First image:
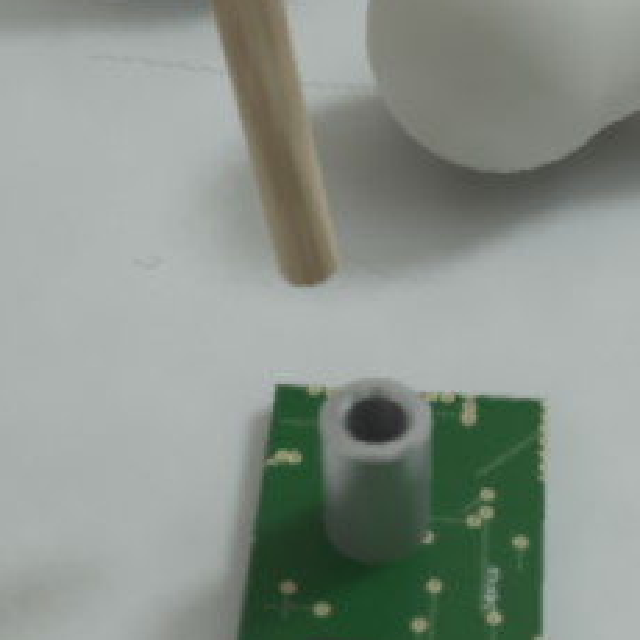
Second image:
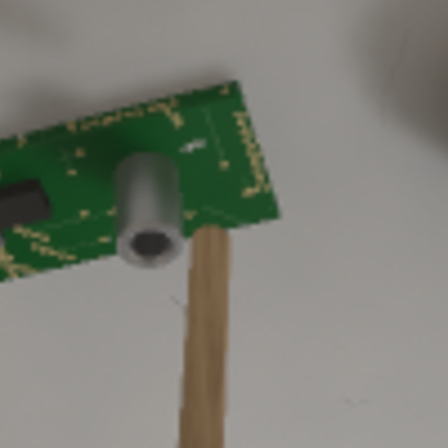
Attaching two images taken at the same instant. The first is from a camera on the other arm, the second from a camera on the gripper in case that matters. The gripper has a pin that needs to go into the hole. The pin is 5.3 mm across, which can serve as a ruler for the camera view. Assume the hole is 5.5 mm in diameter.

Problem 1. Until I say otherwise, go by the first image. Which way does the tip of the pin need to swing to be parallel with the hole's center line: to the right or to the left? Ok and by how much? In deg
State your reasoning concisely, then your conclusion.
Tip at [309, 268]
20 mm back along its center line: [268, 91]
If it were straight, that would be at [299, 80]
The difference has a component of 31.7 px to the left
At about 13.0 px/mm, that's 31.7 / 13.0 = 2.4 mm
Its tail end leans asin(2.4 / 20) = 7° that way, so its tip points to the right
=> Left, 7°
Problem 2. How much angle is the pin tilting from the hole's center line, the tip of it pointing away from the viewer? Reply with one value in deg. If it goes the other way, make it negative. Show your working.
Tip at [309, 268]
20 mm back along its center line: [268, 91]
If it were straight, that would be at [299, 80]
The difference has a component of 8.6 px toward the viewer
At about 8.16 px/mm, that's 8.6 / 8.16 = 1.1 mm
Its tail end leans asin(1.1 / 20) = 3° that way, so its tip points away from the viewer
=> 3
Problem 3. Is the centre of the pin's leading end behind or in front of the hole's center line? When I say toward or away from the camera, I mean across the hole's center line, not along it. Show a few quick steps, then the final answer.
The first image: tip at [309, 268], hole at [376, 415]
The second image: tip at [210, 238], hole at [150, 247]
Let g be the gap along the axis, d the offset away from the first image's camera, and s the offset to the right in the first image
s ≈ -5.3 mm
In the first image it looks 12.8 mm out along the axis: 0.66 g + 0.75 d + 0.02 s = 12.8
In the second image it looks -0.8 mm out along the axis: 0.72 g - 0.25 d + 0.65 s = -0.8
Solving: g = 7.4 mm, d = 10.7 mm
=> Behind
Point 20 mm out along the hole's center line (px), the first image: [374, 244]
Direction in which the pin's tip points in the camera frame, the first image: [0.06, 0.58, 0.82]
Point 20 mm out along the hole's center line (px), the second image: [155, 356]
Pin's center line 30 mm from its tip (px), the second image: [203, 405]
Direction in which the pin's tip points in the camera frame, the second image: [0.09, -0.78, 0.61]
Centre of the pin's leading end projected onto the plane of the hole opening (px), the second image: [207, 200]
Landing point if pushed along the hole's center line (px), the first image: [312, 327]
